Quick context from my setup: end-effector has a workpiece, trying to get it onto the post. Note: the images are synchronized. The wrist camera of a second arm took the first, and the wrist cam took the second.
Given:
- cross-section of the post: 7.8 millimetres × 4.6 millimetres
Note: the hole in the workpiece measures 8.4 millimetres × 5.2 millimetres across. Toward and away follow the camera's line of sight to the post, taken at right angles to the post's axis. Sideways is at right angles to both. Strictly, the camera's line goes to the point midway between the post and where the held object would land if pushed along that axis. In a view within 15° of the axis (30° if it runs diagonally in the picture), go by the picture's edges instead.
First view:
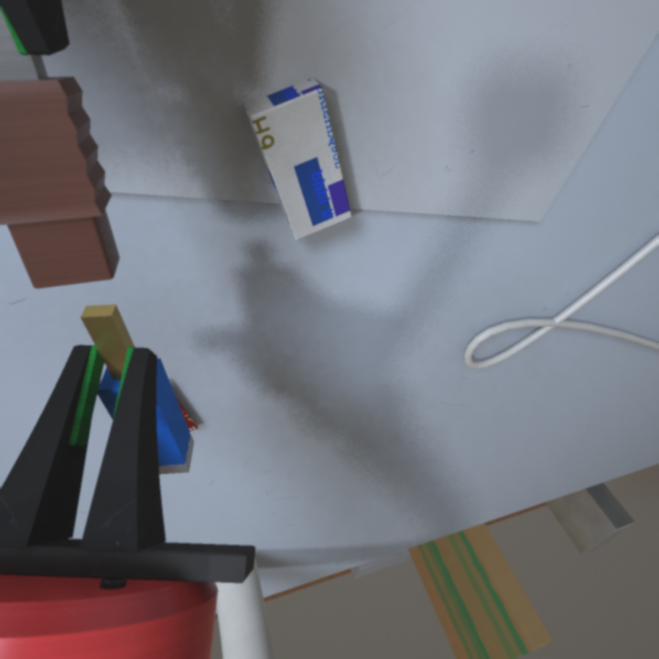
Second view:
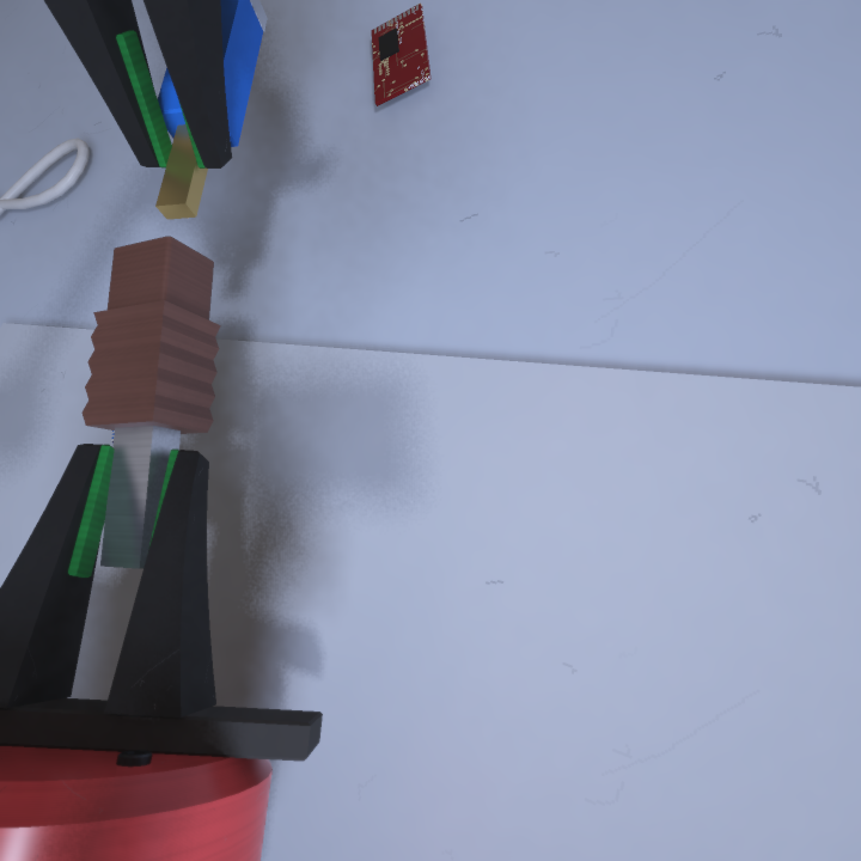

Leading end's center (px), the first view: (79, 272)
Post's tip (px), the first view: (98, 310)
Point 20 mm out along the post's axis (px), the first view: (66, 244)
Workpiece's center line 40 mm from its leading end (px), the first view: (12, 82)
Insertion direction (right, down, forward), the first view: [0.00, 0.72, 0.69]
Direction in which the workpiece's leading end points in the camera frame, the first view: [0.01, 0.84, 0.54]
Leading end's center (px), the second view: (165, 254)
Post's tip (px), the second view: (176, 211)
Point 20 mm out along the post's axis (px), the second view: (157, 283)
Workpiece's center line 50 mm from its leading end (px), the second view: (143, 473)
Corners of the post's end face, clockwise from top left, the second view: (155, 206), (185, 203), (196, 217), (167, 219)
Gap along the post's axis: 12.2 mm
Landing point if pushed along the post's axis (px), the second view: (176, 211)
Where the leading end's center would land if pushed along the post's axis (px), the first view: (98, 310)
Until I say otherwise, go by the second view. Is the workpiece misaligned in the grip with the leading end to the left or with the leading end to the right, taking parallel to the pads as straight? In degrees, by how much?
Left, 2°
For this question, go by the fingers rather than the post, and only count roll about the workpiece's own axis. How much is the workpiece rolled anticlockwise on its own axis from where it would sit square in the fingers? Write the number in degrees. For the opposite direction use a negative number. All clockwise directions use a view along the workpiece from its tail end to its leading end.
+24
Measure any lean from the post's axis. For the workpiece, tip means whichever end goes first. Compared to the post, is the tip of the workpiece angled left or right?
Left.
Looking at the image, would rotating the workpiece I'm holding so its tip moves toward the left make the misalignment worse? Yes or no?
Yes
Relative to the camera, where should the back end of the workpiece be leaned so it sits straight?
Toward the camera
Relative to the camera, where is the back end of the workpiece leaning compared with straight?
Away from the camera
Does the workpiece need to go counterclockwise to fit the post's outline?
No
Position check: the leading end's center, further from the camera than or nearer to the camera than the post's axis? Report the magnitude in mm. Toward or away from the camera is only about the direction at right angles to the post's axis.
0.0 mm
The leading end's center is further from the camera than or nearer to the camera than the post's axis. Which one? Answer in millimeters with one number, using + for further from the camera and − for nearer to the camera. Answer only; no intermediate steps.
0.0
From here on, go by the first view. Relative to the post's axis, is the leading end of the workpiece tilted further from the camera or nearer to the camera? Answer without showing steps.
Nearer
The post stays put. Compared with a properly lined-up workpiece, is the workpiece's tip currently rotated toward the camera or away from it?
The tip is rotated 10° toward the camera.
